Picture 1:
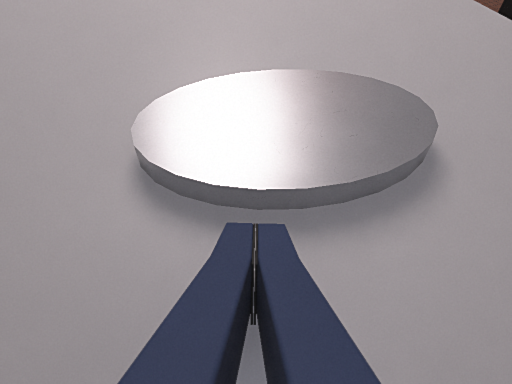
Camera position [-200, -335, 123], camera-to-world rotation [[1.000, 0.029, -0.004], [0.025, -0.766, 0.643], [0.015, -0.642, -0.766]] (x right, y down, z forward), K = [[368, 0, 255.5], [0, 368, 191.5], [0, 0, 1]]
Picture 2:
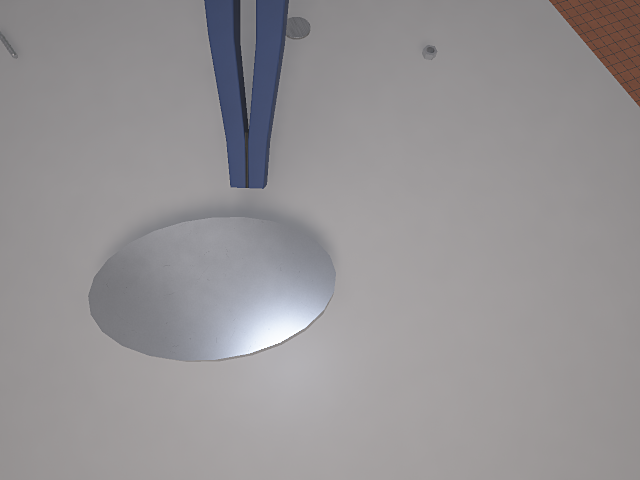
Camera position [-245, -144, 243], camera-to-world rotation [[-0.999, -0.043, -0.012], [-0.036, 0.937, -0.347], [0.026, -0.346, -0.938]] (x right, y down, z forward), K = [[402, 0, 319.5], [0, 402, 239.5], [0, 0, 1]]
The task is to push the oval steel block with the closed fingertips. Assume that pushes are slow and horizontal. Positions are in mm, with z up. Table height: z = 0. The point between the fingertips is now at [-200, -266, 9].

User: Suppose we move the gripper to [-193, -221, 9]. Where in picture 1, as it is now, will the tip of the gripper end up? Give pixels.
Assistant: [275, 159]

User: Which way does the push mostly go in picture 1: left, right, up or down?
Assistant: up

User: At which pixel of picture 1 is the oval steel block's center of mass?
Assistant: [286, 130]

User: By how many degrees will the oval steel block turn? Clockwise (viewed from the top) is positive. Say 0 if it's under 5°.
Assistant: 0

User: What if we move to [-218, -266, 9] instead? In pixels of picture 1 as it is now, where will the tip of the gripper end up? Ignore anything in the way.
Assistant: [206, 245]
